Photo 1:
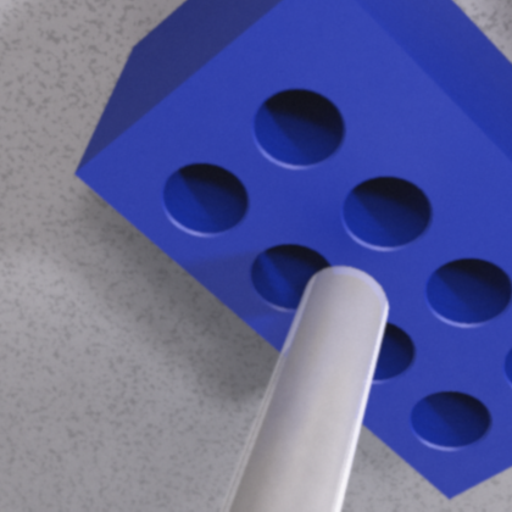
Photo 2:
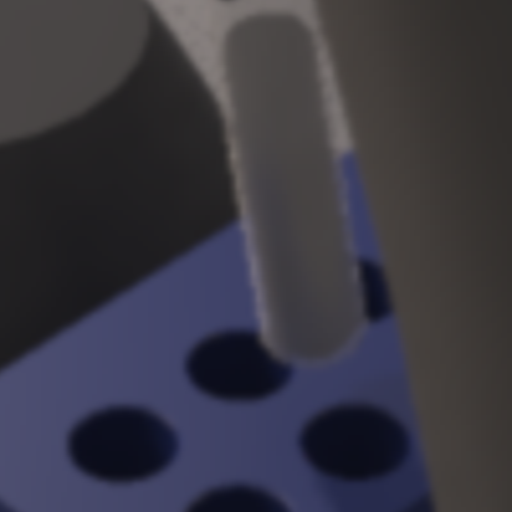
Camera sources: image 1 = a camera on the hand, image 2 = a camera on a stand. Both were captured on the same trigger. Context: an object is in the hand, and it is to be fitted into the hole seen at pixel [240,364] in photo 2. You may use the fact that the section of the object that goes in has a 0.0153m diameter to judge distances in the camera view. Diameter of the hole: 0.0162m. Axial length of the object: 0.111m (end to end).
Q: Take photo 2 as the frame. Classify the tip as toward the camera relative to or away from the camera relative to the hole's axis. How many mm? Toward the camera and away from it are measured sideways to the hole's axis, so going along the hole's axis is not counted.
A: 6.5 mm toward
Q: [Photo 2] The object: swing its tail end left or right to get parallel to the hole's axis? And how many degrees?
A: 7 degrees right
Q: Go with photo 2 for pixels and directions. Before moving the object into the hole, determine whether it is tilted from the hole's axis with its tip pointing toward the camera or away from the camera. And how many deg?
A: 9 degrees away
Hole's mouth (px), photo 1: [386, 214]
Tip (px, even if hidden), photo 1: [346, 300]
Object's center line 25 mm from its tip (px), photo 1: [319, 387]
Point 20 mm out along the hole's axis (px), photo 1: [388, 285]
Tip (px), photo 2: [315, 332]
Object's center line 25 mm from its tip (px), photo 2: [296, 220]
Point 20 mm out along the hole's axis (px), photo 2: [240, 261]
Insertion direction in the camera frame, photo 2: [-0.03, 0.86, 0.51]
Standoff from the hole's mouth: 11.8 mm
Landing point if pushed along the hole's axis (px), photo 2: [314, 392]
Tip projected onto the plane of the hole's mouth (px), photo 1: [347, 258]
